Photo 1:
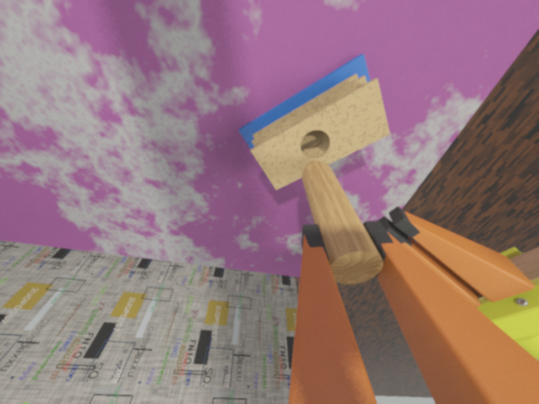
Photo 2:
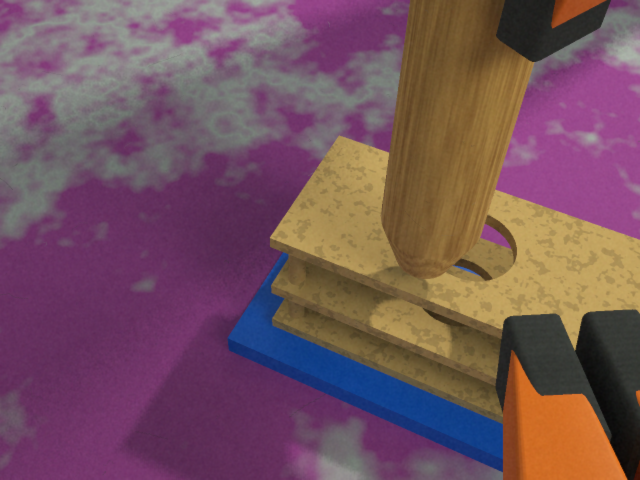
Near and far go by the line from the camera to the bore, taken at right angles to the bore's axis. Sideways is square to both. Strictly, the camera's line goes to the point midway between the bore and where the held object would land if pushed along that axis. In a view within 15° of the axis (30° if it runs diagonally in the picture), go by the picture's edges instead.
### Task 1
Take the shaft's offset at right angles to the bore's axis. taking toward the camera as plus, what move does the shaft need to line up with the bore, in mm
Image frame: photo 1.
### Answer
+15 mm

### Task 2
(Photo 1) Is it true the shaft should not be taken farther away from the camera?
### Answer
Yes

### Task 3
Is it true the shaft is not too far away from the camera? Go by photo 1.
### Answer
No

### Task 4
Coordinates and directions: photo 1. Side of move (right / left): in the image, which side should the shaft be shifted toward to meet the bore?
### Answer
Right

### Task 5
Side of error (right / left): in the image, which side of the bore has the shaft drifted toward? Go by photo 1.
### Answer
Left

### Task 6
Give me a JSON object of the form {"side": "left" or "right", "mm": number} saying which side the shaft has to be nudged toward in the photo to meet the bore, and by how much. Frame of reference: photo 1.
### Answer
{"side": "right", "mm": 9}
